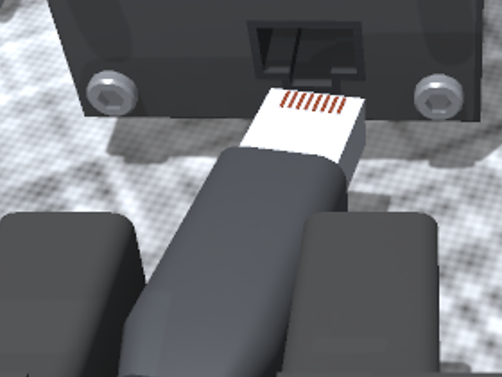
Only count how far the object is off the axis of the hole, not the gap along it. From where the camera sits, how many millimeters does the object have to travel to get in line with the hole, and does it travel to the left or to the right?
3 mm, to the left

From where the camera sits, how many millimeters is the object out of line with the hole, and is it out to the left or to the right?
3 mm, to the right

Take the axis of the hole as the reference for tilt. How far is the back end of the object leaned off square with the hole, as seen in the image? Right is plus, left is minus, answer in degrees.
-10°

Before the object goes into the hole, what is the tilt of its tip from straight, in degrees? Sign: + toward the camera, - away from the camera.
-5°

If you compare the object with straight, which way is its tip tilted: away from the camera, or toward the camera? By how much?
Away from the camera, 5 degrees

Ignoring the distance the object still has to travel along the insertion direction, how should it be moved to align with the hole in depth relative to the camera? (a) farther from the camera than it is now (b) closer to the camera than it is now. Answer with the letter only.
b

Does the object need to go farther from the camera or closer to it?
Closer to the camera, by 3 mm.
